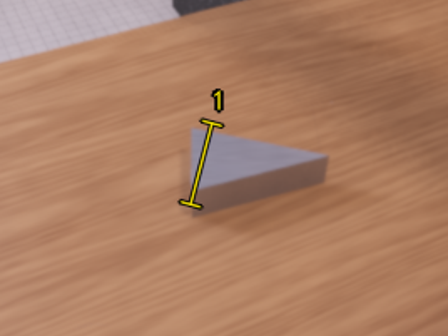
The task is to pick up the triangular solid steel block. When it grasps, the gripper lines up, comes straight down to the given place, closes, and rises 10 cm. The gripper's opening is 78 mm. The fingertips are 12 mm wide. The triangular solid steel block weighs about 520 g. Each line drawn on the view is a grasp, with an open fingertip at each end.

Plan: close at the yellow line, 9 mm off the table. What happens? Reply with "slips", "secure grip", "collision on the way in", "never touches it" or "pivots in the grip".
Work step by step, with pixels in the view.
Open fingertips: (190, 204) and (212, 123)
Way in: a finger hits the triangular solid steel block at (199, 188).
Answer: collision on the way in
